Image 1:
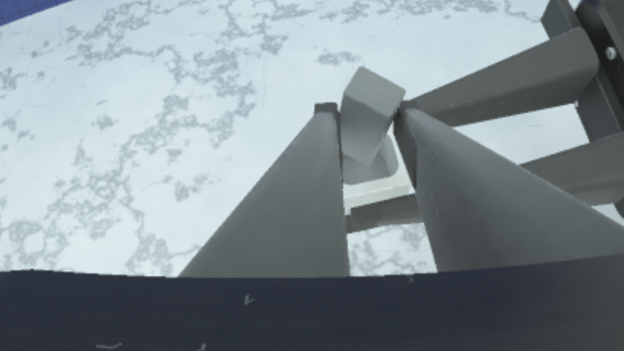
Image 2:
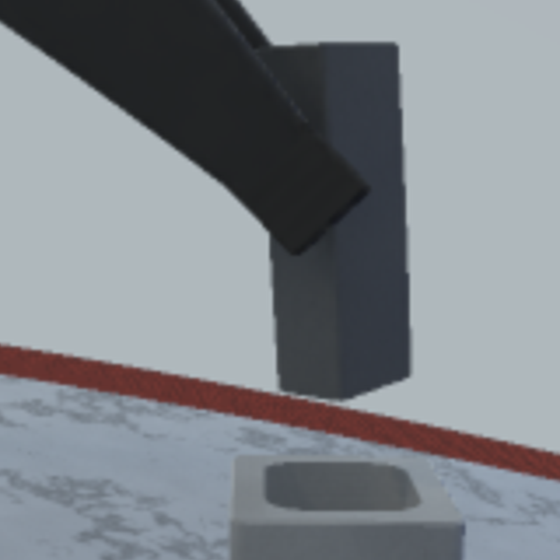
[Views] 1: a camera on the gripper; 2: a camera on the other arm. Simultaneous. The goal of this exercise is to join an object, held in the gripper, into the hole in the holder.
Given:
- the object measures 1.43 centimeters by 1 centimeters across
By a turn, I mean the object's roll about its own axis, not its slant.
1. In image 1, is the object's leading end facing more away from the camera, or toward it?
away
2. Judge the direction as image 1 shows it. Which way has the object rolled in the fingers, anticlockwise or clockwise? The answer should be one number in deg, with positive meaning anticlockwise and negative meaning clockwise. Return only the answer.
-32
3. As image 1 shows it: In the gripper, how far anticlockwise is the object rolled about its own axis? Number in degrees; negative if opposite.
-32
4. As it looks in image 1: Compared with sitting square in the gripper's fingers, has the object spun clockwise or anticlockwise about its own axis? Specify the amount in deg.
clockwise, 32°
